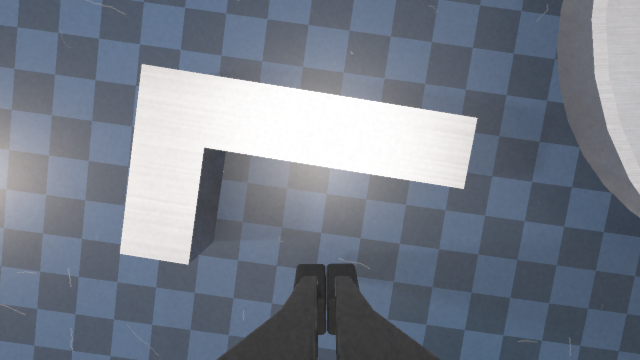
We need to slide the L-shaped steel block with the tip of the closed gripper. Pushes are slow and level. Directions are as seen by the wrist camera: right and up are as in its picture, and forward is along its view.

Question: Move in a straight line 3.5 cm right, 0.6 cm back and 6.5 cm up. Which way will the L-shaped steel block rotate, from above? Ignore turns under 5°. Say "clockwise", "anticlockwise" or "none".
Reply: anticlockwise

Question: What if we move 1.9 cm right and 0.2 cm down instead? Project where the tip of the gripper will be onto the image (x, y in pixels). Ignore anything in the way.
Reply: [384, 286]
